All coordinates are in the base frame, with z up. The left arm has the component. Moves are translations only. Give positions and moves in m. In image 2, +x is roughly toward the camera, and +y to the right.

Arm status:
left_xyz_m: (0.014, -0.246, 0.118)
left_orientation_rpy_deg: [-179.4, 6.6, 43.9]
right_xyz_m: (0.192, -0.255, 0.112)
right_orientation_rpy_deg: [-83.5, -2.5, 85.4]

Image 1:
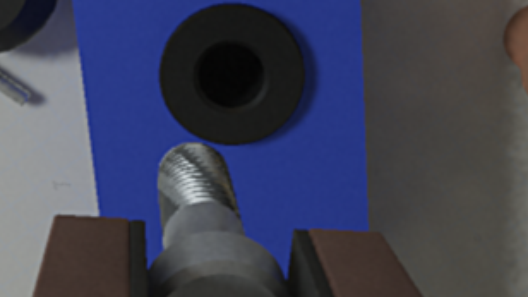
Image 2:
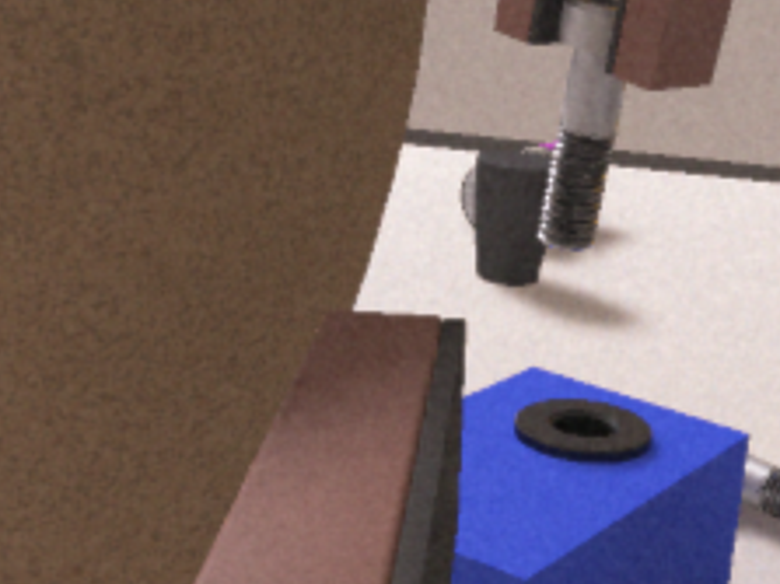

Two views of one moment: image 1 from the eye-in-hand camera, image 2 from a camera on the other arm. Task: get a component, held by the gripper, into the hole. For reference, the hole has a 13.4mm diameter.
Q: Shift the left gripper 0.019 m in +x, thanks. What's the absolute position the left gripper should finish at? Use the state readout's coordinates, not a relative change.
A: (0.033, -0.246, 0.118)
